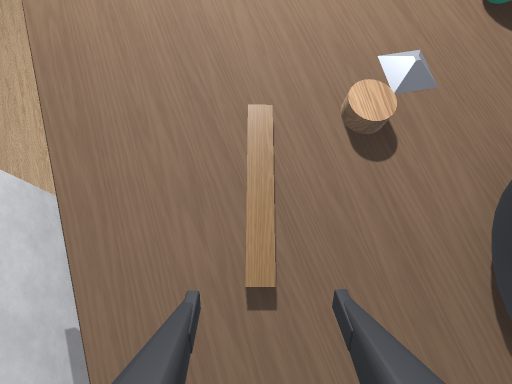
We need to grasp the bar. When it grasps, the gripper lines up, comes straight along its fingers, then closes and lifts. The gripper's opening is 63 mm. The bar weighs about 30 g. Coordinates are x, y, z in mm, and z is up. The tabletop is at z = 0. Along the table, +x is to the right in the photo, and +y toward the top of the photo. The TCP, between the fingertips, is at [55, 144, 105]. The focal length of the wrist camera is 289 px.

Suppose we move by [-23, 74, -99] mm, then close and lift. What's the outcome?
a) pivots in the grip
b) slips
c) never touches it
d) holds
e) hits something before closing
e

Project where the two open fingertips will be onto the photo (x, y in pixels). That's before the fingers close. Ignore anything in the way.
[195, 204] and [267, 204]

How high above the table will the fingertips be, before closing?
6 mm

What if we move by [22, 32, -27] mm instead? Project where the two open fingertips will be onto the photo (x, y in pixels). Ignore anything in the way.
[246, 241] and [351, 240]

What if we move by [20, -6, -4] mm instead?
[243, 313] and [372, 311]

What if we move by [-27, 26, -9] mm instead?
[154, 246] and [274, 245]

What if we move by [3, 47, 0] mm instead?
[212, 203] and [332, 203]
